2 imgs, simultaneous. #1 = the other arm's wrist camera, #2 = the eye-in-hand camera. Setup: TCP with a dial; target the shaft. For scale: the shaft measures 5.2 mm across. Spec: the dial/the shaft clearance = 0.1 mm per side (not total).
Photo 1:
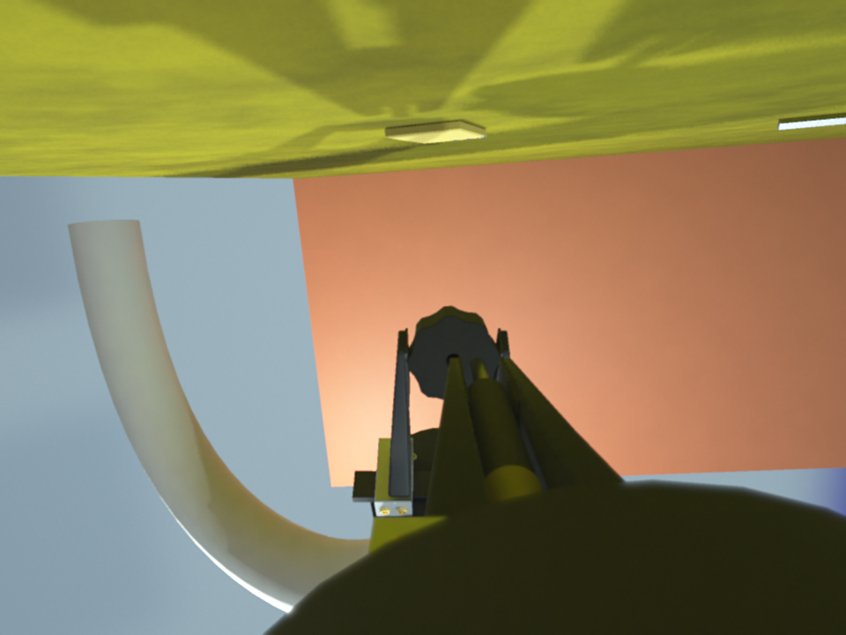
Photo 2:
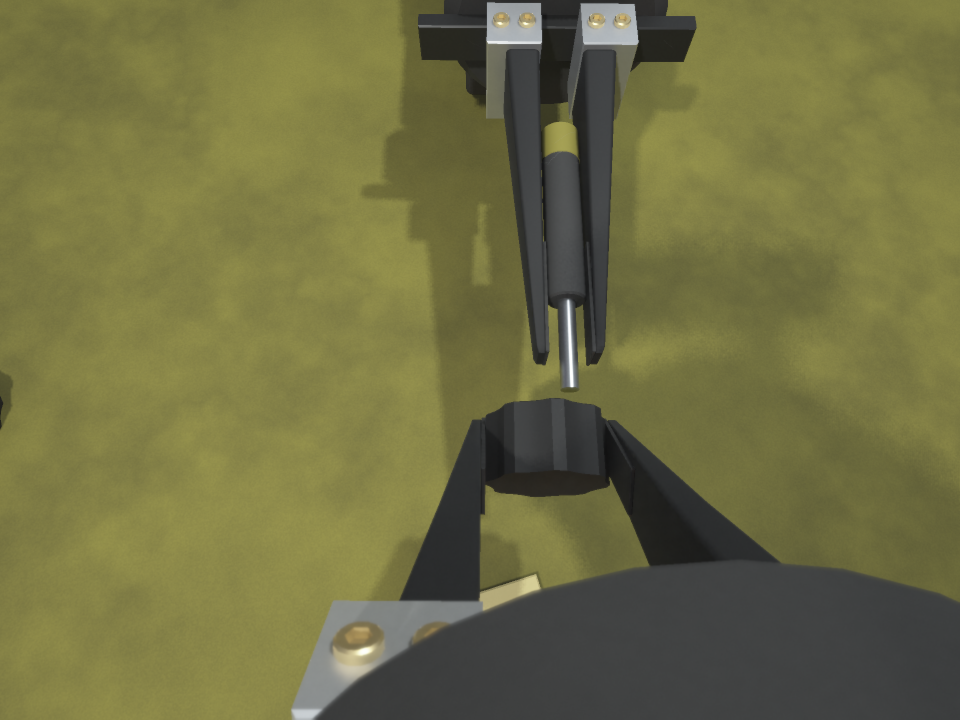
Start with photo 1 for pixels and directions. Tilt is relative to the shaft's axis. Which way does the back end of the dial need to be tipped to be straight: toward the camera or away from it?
The back end needs to be tipped toward the camera.
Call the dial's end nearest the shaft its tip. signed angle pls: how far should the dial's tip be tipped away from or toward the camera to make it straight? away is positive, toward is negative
+3°
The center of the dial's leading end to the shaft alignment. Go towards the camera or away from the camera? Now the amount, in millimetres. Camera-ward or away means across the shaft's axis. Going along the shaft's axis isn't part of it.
0.1 mm towards
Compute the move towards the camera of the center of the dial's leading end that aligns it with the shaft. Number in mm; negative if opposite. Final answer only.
0.1
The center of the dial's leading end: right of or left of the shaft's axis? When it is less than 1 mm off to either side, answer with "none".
left
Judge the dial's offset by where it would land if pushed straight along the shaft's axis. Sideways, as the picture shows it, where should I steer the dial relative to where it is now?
Further right
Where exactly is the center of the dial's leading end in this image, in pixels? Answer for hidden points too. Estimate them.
[453, 361]
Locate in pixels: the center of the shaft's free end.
[477, 364]
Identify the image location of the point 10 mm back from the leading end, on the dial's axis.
[452, 353]
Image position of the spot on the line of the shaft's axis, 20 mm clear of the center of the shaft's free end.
[472, 346]
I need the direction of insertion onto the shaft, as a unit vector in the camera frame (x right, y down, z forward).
[0.00, 0.26, -0.97]
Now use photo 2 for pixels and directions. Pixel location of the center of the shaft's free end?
[569, 389]
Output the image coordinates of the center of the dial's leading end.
[545, 418]
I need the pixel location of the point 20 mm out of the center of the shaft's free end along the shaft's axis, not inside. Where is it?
[573, 462]
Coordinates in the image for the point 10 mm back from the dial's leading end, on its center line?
[546, 454]
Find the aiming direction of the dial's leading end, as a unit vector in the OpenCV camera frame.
[0.00, -0.92, 0.39]
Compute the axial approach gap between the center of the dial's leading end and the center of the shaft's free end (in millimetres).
8.4
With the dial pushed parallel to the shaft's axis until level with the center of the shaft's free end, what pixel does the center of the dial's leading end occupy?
[544, 387]
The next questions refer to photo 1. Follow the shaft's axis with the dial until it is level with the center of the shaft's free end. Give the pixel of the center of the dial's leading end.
[455, 369]
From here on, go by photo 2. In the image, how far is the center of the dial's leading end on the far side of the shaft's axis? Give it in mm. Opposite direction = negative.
-2.5
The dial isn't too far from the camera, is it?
No, it isn't.
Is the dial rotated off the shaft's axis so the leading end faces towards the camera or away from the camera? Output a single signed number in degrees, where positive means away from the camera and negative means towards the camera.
3
